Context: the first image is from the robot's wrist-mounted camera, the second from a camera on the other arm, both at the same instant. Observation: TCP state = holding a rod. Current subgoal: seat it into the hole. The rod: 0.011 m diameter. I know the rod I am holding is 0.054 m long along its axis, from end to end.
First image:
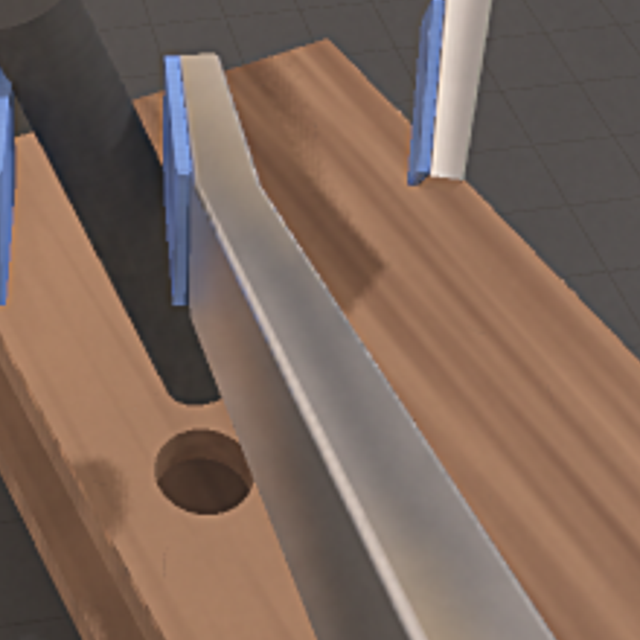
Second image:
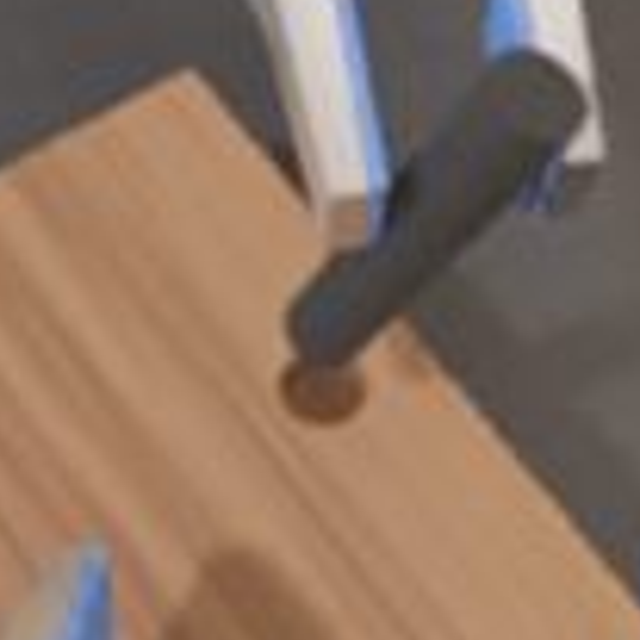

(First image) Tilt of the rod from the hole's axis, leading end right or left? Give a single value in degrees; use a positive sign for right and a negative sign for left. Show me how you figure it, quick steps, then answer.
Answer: Leading end at [207, 368]
50 mm back along its center line: [39, 28]
If it were straight, that would be at [223, 29]
The difference has a component of 187.2 px left
At about 9.69 px/mm, that's 187.2 / 9.69 = 19.3 mm
Its rear end leans asin(19.3 / 50) = 23° that way, so its leading end points right
So: 23
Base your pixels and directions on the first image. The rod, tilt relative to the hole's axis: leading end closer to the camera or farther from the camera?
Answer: closer
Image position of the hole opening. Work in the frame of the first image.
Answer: [204, 471]
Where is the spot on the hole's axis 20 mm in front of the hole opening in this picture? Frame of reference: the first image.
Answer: [209, 358]
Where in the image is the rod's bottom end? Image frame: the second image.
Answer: [323, 329]
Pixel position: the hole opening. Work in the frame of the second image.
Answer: [323, 386]
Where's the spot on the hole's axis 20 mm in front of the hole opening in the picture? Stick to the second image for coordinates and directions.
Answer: [321, 311]
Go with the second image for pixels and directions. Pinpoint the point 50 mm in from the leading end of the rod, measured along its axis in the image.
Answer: [518, 116]
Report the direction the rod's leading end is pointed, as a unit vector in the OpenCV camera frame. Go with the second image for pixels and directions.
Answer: [-0.40, 0.42, 0.82]
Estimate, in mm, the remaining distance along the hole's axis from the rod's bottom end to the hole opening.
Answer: 17.2 mm
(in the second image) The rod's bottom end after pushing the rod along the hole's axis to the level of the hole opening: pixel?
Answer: [324, 392]
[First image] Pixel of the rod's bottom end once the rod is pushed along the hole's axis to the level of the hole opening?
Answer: [203, 464]
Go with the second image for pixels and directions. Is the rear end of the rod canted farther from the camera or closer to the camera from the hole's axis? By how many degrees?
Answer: closer, 3 deg
